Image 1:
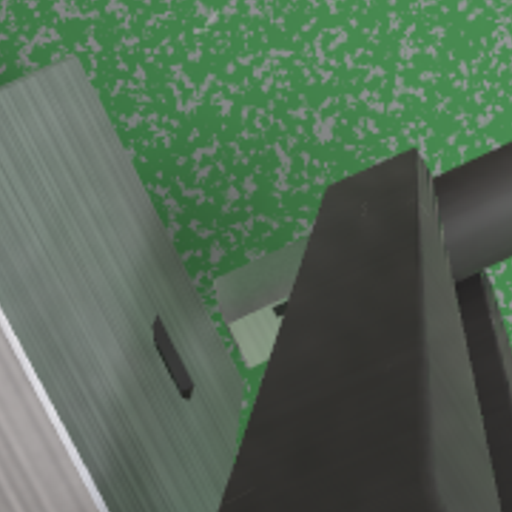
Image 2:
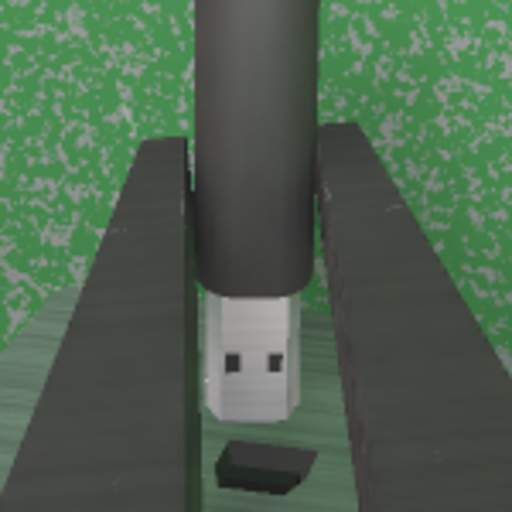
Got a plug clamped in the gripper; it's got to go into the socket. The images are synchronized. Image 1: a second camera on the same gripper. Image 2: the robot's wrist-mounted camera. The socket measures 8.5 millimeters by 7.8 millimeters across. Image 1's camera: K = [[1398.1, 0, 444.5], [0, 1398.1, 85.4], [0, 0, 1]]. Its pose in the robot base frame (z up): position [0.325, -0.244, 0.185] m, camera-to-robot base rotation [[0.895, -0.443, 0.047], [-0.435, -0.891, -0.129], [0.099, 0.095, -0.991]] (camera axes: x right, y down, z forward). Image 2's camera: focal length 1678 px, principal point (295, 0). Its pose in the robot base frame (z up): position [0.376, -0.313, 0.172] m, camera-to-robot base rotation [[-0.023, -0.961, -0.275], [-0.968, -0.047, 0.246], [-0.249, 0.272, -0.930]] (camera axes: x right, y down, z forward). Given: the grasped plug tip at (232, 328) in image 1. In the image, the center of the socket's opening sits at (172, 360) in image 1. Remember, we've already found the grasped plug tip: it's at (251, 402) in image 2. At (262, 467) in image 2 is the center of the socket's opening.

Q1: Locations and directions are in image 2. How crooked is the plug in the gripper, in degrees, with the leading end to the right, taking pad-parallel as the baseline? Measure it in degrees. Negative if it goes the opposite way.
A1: -5

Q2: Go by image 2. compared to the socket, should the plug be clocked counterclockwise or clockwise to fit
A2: clockwise

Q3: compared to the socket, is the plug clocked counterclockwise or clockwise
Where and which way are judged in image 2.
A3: counterclockwise

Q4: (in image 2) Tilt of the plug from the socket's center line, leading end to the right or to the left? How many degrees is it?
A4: Left, 2°

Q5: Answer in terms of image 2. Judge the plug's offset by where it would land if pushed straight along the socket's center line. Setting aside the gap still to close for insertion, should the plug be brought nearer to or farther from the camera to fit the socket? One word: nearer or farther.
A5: farther

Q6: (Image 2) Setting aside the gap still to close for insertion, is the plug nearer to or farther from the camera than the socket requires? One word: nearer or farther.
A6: nearer
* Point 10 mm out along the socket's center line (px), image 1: (262, 316)
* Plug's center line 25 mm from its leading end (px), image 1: (458, 223)
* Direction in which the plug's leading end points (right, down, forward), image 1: [-0.91, 0.41, -0.08]
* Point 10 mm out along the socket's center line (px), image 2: (260, 366)
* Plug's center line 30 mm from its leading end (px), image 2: (256, 75)
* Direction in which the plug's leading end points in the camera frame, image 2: [-0.02, 0.97, 0.26]
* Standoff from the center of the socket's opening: 7.1 mm
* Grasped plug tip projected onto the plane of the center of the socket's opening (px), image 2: (253, 474)
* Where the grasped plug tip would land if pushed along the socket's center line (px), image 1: (168, 359)

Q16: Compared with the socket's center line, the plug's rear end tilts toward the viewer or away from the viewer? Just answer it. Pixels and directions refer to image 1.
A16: Away

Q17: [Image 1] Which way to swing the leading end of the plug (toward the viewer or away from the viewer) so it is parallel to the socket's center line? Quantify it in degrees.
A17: Away, 2°
